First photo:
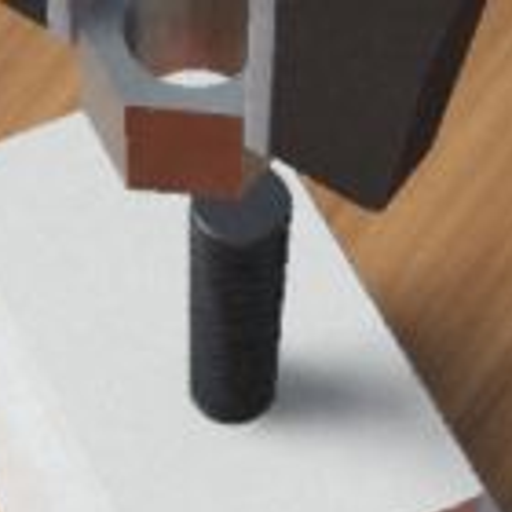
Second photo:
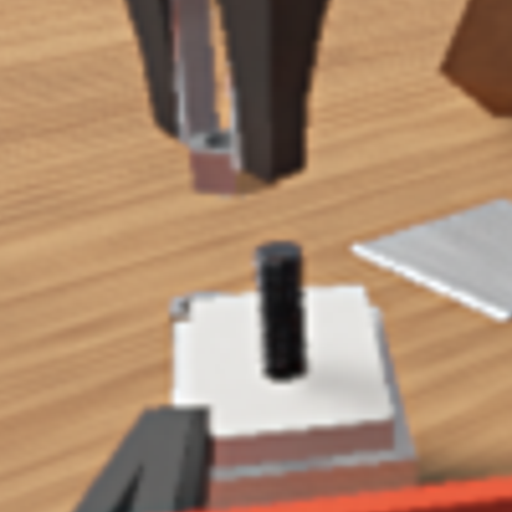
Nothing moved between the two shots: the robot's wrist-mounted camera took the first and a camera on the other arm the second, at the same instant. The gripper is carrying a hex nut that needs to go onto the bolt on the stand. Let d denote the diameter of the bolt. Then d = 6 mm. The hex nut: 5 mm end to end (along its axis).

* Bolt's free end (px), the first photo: [241, 199]
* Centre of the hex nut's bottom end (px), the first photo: [192, 123]
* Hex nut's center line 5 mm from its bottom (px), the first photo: [194, 31]
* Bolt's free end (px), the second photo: [278, 248]
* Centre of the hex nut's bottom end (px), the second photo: [235, 183]
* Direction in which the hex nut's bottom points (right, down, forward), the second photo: [-0.02, 0.96, 0.26]
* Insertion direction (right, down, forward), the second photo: [-0.01, 0.95, 0.30]
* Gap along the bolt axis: 9.4 mm
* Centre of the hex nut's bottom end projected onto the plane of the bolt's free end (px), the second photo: [240, 260]
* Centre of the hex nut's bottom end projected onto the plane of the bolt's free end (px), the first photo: [190, 262]

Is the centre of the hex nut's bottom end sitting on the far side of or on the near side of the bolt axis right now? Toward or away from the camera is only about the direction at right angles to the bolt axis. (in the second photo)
Near side

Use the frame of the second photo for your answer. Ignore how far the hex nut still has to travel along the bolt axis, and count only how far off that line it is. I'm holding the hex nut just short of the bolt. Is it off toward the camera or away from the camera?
It's off toward the camera.

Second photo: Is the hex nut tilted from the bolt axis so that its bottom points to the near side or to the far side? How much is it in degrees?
Near side, 2 degrees

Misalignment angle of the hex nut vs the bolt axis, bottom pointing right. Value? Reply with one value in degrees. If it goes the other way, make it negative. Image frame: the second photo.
-1

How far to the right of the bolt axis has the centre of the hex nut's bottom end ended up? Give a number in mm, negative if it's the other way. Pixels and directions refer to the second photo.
-4.3

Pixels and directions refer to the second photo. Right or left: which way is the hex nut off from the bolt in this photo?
It's off to the left.
